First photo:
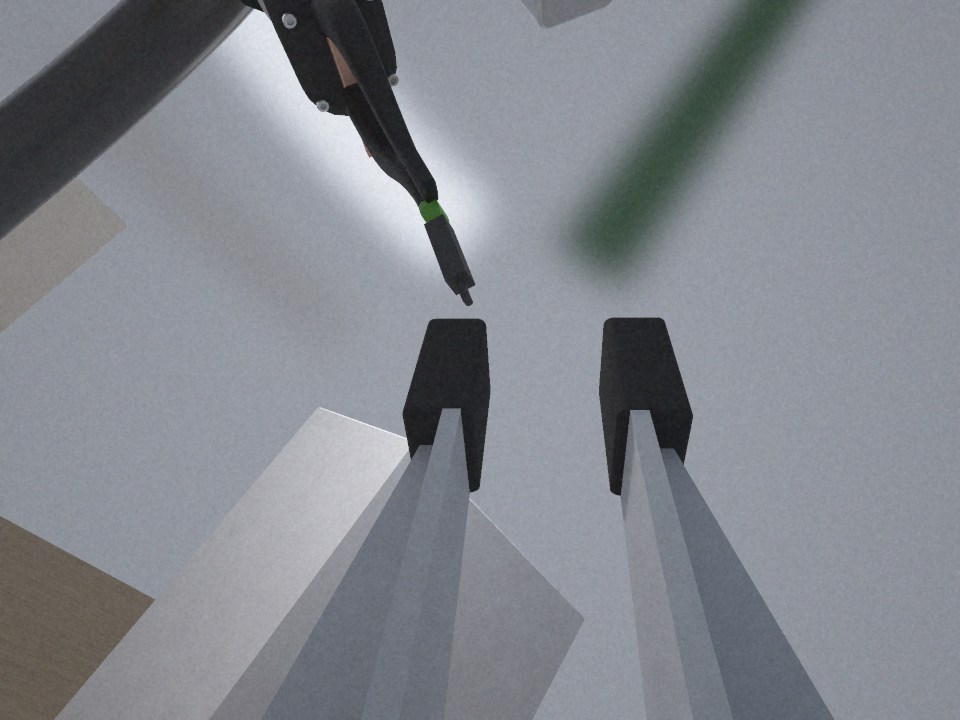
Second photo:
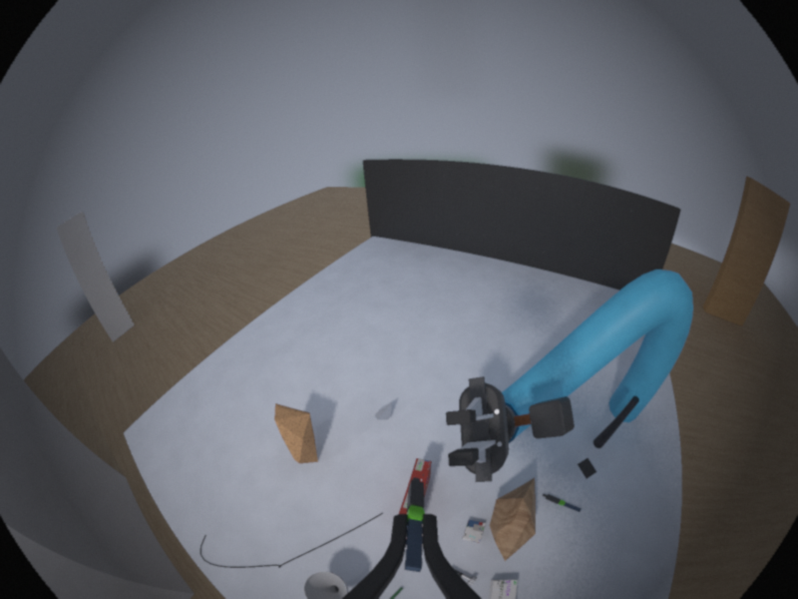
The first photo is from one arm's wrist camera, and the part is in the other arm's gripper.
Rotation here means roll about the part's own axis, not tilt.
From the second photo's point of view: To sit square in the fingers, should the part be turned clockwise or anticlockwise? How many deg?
anticlockwise, 16°
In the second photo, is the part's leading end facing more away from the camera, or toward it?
away
